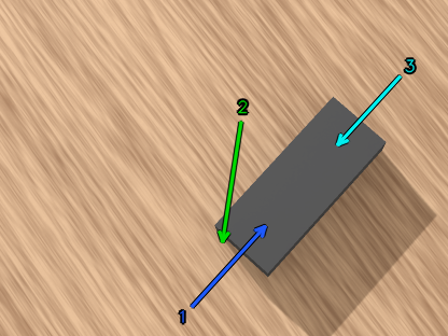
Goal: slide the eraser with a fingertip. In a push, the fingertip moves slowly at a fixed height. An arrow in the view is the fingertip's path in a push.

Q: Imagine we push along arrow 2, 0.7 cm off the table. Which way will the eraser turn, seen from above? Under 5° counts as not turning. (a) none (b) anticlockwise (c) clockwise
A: b

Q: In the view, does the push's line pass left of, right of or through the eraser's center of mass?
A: Left of it

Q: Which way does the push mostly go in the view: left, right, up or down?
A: down

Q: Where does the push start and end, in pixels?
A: From [241, 122] to [222, 241]
